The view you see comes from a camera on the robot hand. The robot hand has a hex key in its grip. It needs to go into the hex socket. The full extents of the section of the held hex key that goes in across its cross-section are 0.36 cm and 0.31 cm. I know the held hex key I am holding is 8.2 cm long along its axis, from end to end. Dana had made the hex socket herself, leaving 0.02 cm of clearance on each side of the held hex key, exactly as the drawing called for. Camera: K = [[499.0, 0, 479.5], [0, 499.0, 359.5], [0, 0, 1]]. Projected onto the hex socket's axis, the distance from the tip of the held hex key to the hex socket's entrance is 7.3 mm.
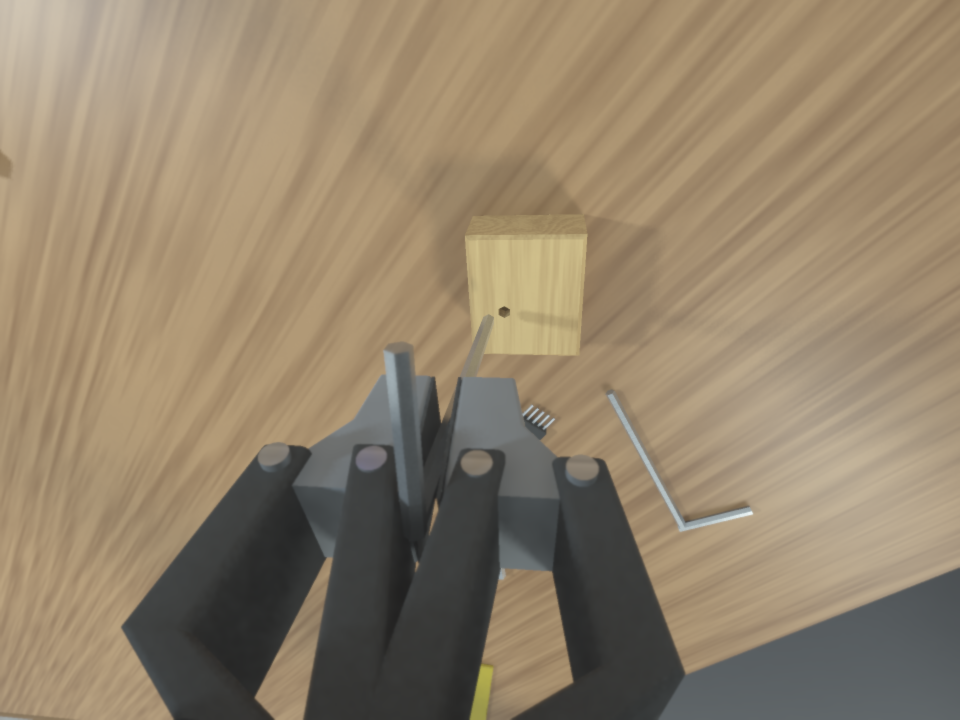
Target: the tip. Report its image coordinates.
(488, 319)
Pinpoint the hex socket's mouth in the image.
(504, 312)
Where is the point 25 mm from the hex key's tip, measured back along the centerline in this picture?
(475, 357)
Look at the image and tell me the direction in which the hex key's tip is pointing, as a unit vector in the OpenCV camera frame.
[0.15, -0.44, 0.89]
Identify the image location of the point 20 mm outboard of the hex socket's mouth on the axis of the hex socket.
(498, 347)
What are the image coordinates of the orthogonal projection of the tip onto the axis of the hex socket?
(502, 324)
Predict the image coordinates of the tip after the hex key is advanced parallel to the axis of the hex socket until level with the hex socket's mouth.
(491, 307)
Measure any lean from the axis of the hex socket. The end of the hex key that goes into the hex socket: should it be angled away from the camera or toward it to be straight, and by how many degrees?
Toward the camera, 7°
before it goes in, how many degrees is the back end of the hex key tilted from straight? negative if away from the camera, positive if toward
+7°
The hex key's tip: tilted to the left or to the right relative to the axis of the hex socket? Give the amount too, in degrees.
3° right
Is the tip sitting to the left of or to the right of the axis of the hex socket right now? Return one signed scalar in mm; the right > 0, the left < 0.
-4
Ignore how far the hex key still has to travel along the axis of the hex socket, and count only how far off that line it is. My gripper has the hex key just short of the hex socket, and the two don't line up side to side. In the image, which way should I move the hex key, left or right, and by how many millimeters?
Right, 4 mm
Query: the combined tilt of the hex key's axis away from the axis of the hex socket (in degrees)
7
